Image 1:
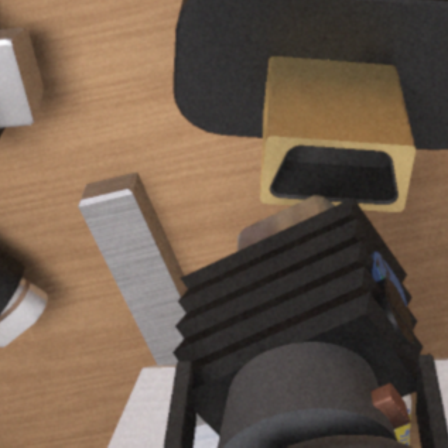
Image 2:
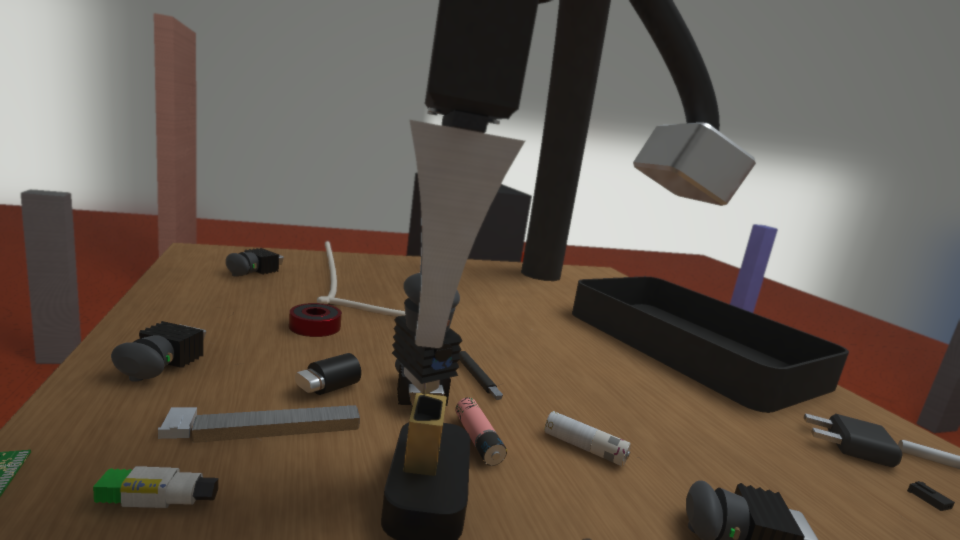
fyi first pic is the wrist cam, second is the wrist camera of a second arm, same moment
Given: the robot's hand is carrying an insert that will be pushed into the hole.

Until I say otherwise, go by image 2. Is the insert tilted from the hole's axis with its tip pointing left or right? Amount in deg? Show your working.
Tip at [422, 382]
10 mm back along its center line: [424, 364]
If it were straight, that would be at [424, 363]
The difference has a component of 0.5 px left
At about 2.06 px/mm, that's 0.5 / 2.06 = 0.2 mm
Its rear end leans asin(0.2 / 10) = 1° that way, so its tip points right
So: 1 deg right
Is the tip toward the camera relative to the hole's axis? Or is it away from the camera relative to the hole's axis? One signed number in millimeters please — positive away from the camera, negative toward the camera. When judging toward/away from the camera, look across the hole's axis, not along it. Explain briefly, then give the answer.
Image 2: tip at [422, 382], hole at [428, 408]
Image 1: tip at [291, 230], hole at [336, 175]
Let g be the gap along the axis, d the offset away from image 2's camera, and s the offset to the right in image 2
s ≈ -4.8 mm
In image 2 it looks 11.9 mm out along the axis: 0.86 g + 0.51 d + 0.01 s = 11.9
In image 1 it looks -8.7 mm across the axis (right is positive): -0.99 d + 0.15 s = -8.7
Solving: g = 9.1 mm, d = 8.1 mm
So: 8.1
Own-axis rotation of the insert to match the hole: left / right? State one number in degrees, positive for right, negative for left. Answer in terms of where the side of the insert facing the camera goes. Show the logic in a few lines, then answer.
Across its tip, its midline runs from [413, 384] to [430, 380]
Matched to the hole, that would run from [412, 381] to [432, 383]
So it's rolled about 35° right
So: -35
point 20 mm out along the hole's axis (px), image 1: [344, 258]
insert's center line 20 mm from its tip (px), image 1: [298, 328]
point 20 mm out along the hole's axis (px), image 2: [433, 370]
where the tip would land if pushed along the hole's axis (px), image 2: [420, 398]
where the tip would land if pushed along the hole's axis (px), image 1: [291, 194]
